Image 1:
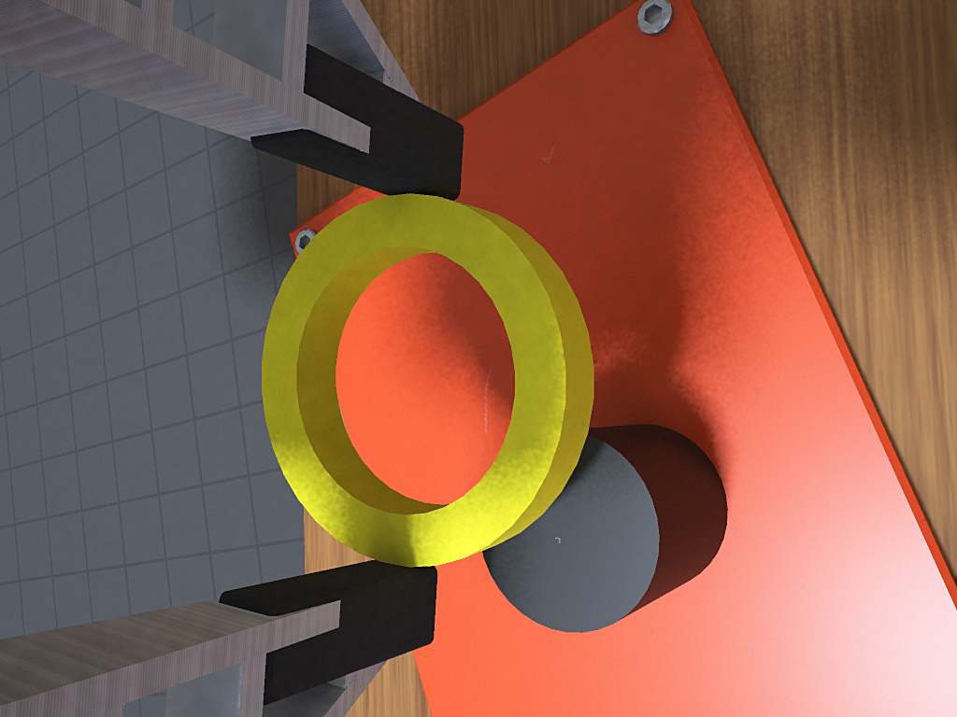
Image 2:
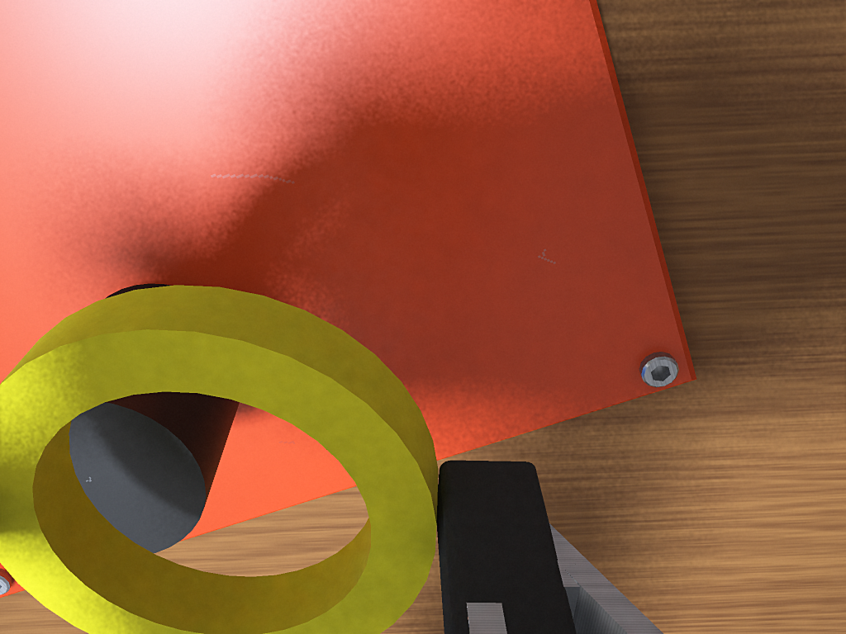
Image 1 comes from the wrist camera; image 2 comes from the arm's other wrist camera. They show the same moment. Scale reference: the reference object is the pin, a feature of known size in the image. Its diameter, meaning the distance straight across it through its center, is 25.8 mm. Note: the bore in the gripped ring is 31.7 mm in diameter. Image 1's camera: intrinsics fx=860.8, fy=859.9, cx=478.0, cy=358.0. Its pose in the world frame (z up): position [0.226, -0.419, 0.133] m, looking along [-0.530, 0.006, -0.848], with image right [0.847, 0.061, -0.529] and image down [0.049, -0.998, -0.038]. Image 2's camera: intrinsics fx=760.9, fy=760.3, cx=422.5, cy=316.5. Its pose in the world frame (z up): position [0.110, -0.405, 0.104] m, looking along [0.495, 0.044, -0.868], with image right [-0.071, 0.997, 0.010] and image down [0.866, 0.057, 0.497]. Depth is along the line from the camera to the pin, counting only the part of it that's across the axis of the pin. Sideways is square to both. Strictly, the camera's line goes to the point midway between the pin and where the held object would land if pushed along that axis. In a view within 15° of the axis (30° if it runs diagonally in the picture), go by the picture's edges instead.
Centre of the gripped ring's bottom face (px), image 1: (433, 378)
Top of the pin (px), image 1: (563, 530)
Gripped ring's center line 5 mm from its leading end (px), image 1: (410, 379)
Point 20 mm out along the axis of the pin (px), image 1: (481, 554)
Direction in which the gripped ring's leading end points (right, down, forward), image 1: [0.51, -0.01, 0.86]
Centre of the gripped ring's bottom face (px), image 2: (225, 471)
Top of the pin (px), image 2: (100, 484)
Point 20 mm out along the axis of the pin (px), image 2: (29, 620)
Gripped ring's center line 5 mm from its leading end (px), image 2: (211, 506)
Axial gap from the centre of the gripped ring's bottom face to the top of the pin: 11.8 mm
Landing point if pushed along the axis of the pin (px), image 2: (246, 403)
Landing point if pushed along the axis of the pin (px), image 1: (482, 380)

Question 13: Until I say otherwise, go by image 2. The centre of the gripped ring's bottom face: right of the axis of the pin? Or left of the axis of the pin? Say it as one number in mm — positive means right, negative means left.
11.9

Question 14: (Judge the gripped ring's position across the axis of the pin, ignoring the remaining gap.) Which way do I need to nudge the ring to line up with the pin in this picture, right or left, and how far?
Left, 11.9 mm

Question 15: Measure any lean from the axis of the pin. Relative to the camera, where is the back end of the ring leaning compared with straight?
Away from the camera

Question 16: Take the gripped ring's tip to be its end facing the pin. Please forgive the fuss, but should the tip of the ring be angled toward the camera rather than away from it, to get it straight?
No

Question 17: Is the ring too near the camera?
Yes

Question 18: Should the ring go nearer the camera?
No

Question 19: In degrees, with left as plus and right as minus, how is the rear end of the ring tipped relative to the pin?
+2°

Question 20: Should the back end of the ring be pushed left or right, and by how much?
Right, 2°

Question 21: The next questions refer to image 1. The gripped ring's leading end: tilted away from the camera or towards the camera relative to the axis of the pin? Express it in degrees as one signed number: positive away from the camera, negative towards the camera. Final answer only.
1

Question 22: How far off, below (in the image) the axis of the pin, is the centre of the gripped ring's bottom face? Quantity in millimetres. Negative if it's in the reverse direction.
-20.9

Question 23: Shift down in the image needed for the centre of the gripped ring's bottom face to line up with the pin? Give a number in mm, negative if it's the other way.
20.9
